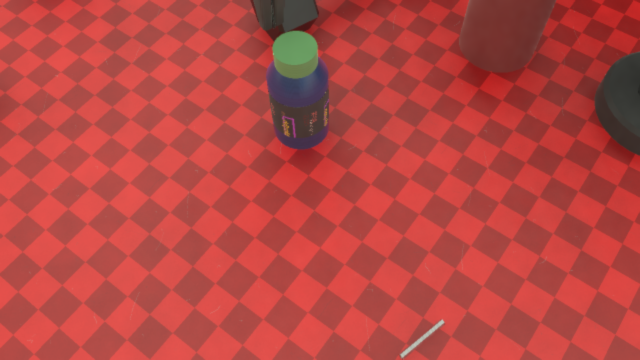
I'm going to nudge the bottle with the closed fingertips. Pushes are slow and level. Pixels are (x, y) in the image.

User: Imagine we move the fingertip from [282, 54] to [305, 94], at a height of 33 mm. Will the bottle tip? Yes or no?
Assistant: No

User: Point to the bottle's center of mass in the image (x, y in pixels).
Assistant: [298, 94]
